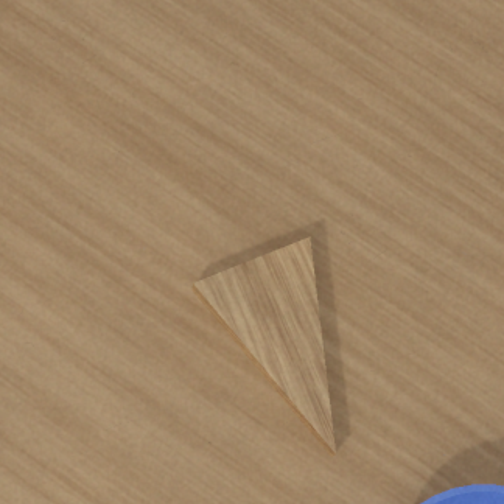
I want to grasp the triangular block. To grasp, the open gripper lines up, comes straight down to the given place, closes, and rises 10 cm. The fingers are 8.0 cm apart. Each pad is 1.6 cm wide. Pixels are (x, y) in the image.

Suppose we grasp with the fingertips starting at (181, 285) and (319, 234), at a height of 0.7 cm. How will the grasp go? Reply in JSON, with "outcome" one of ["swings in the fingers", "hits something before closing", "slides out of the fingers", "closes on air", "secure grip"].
{"outcome": "secure grip"}
